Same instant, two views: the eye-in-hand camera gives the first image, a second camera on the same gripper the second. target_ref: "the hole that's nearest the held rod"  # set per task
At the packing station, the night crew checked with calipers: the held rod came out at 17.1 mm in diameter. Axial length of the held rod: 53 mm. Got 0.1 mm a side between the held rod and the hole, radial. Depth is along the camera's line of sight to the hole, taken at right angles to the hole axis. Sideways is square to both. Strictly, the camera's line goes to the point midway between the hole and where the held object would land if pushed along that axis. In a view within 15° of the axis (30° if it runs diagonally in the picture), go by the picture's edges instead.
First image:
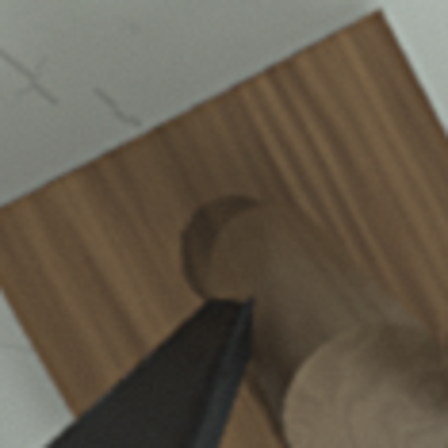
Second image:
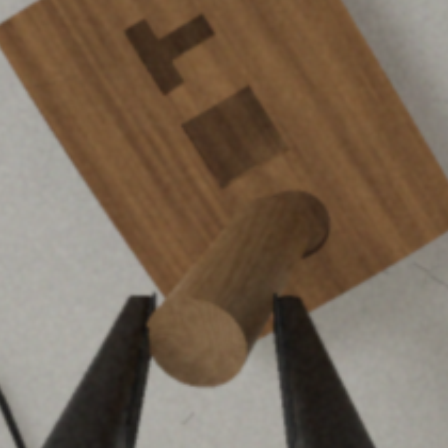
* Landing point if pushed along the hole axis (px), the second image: (269, 227)
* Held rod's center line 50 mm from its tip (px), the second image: (200, 336)
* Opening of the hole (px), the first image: (237, 254)
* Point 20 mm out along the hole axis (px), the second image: (299, 259)
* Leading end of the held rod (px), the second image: (270, 232)
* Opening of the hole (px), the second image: (292, 226)
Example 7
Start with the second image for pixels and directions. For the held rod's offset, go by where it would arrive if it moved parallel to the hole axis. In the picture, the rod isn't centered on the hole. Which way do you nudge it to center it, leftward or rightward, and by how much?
Rightward, 5.1 mm
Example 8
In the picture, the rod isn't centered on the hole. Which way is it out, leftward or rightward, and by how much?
Leftward, 5.1 mm
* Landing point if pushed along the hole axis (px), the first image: (273, 256)
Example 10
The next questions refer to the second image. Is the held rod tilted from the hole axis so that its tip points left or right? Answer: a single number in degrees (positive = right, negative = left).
16
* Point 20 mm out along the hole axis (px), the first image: (217, 294)
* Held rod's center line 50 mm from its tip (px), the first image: (367, 398)
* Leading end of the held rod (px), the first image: (271, 262)
